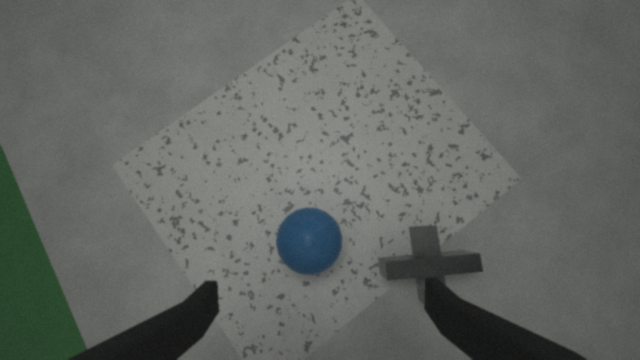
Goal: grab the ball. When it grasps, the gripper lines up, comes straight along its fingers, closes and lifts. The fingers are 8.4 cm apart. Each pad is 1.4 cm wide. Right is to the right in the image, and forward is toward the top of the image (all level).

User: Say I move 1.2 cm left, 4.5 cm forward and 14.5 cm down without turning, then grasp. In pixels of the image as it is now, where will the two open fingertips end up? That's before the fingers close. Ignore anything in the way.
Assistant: (263, 207) and (352, 206)

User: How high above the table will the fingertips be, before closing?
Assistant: 5.0 cm

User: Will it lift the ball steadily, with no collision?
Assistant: No.

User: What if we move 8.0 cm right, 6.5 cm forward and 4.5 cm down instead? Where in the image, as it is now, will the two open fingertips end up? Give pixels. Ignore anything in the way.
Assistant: (384, 163) and (525, 161)
